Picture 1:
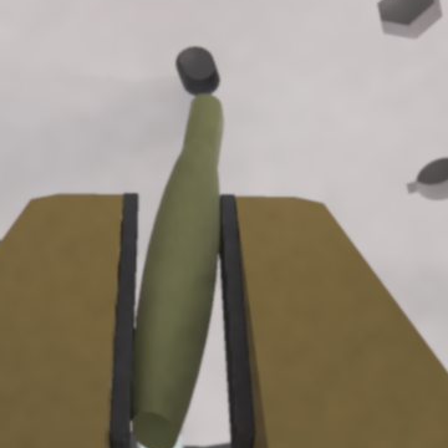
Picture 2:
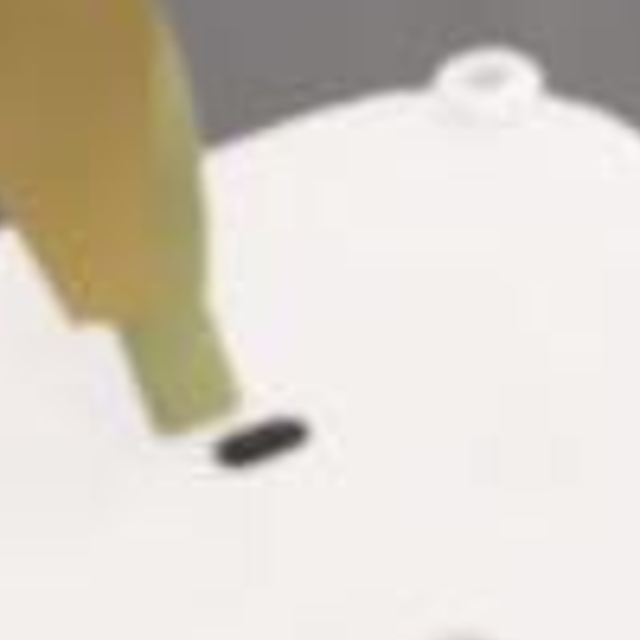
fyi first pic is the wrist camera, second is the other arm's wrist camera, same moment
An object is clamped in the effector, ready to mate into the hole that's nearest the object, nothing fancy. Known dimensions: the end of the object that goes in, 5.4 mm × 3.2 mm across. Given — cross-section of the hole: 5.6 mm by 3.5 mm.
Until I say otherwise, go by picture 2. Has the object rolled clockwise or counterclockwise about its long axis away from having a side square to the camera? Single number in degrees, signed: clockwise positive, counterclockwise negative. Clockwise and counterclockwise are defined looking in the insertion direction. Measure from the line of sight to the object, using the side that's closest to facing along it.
-2.1

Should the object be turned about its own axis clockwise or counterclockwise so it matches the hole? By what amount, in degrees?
10.9° counterclockwise

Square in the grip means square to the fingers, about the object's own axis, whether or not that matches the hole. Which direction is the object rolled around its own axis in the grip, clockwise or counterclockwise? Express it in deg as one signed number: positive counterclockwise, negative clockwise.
9.6

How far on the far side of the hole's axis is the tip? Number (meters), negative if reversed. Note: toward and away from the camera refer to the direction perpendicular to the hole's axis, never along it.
-0.001

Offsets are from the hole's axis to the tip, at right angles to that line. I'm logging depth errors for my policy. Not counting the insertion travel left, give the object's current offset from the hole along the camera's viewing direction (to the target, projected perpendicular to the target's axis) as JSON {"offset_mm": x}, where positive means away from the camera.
{"offset_mm": -1}

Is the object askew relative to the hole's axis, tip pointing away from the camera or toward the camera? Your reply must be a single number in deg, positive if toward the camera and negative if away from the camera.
9.8

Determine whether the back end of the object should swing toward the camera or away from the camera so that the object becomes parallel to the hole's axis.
Toward

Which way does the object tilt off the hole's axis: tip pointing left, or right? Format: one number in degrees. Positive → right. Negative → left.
9.3

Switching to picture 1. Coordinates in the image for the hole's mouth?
(197, 72)

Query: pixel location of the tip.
(207, 112)

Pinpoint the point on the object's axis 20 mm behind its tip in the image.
(181, 269)

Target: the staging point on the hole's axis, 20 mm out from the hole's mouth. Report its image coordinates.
(210, 194)

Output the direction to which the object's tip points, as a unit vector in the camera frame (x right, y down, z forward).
[0.08, -0.69, 0.72]

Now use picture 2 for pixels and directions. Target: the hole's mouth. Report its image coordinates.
(260, 442)

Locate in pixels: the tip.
(199, 417)

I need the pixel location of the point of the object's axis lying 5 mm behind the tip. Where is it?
(169, 336)

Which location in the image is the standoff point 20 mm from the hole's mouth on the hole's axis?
(208, 127)

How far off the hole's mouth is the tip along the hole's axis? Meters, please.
0.003 m

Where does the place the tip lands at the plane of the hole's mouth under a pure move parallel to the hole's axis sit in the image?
(207, 462)

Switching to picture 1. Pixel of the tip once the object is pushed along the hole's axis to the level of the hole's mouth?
(206, 96)
